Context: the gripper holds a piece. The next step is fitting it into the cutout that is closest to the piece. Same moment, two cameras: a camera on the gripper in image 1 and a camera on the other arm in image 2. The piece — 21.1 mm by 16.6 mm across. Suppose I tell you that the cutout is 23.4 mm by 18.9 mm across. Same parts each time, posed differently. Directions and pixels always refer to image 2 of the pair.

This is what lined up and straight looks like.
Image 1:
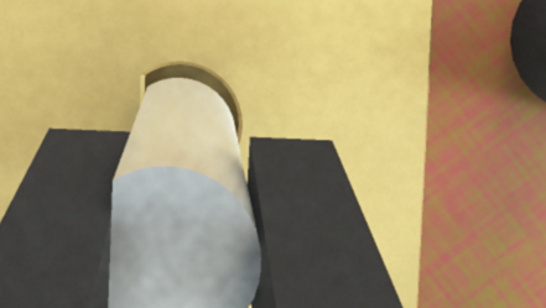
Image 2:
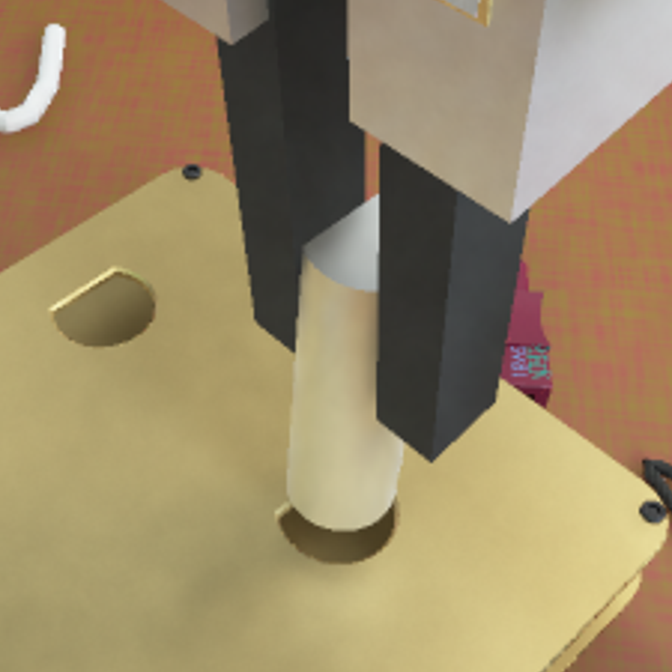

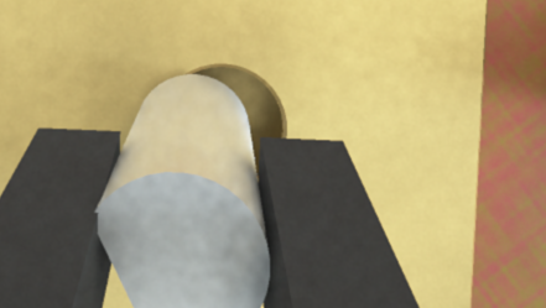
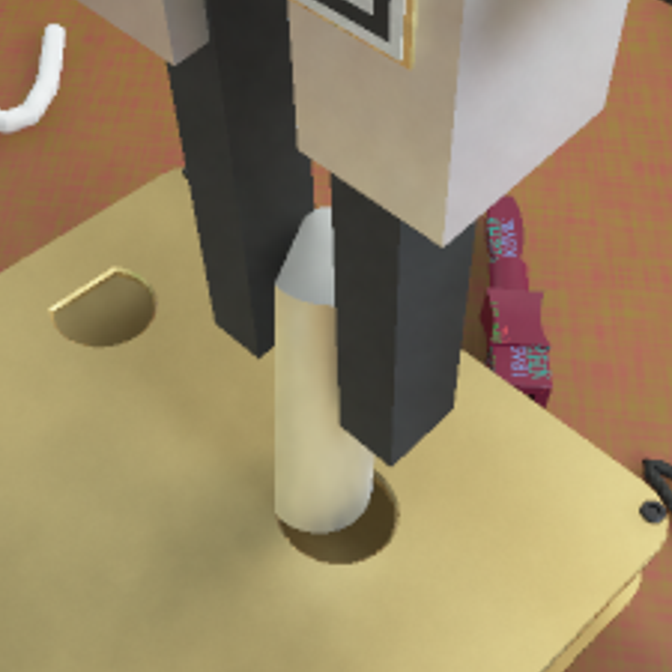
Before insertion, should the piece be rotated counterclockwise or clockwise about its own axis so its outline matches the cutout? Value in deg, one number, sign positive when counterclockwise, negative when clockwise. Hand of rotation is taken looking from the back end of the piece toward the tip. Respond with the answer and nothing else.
-27
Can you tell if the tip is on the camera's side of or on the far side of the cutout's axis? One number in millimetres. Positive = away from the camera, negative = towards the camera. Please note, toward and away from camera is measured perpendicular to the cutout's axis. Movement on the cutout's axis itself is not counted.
+3.2
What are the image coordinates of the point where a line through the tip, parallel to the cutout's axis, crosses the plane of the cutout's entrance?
(316, 492)
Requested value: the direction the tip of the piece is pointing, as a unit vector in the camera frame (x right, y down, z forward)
[0.04, 0.65, 0.76]
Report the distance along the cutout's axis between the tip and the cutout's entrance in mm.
2.0 mm

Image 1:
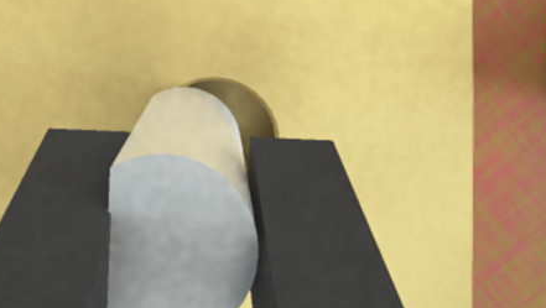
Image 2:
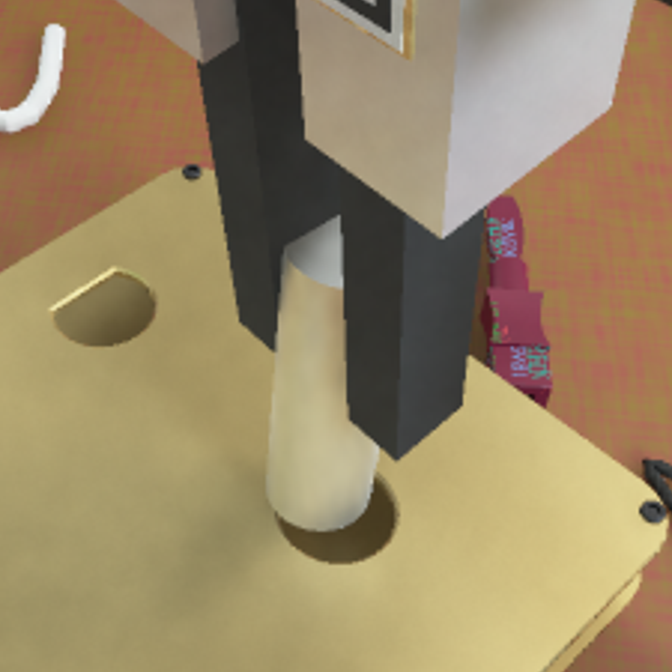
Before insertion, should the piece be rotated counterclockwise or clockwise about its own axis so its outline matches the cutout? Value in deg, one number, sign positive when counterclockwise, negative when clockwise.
+3
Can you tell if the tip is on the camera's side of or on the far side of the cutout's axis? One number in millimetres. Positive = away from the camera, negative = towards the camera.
+3.6
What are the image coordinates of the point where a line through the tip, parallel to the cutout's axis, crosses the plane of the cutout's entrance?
(317, 490)
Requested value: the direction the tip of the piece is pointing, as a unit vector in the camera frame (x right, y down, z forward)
[-0.01, 0.68, 0.73]
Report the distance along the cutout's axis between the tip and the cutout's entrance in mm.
1.6 mm
